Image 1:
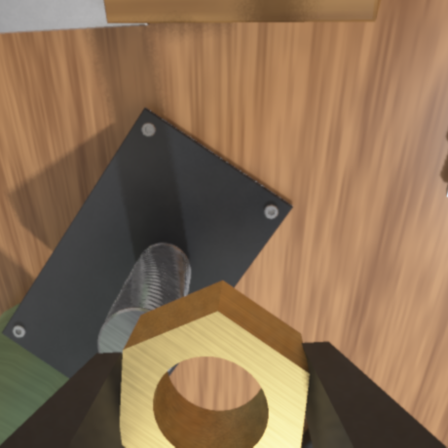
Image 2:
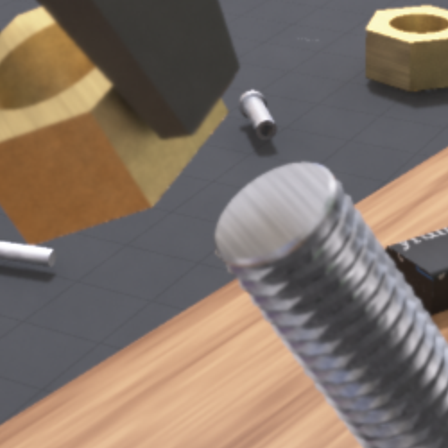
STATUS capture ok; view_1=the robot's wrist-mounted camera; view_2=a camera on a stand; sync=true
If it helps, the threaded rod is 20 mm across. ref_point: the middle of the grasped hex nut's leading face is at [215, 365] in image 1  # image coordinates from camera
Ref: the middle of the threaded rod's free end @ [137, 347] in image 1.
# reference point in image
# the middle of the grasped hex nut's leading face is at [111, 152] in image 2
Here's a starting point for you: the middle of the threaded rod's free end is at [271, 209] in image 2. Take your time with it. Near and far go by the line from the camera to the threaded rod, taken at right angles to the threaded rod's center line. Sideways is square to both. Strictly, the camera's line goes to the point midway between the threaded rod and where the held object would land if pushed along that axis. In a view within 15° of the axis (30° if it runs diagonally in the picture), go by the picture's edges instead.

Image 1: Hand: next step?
Tilt the grasped hex nut's back end 3° right and 3° toward the camera, pivoting on its leading end. Shift the grasped hex nut 17.6 mm left and 6.0 mm away from the camera. Then push it straight on.
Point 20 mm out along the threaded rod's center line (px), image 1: [123, 386]
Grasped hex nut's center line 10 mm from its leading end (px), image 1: [212, 389]
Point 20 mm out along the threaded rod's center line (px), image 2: [197, 105]
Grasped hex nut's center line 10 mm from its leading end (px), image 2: [76, 98]
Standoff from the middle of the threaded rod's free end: 15.1 mm
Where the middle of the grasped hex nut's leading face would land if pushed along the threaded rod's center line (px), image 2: [167, 226]
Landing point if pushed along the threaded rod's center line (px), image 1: [215, 337]
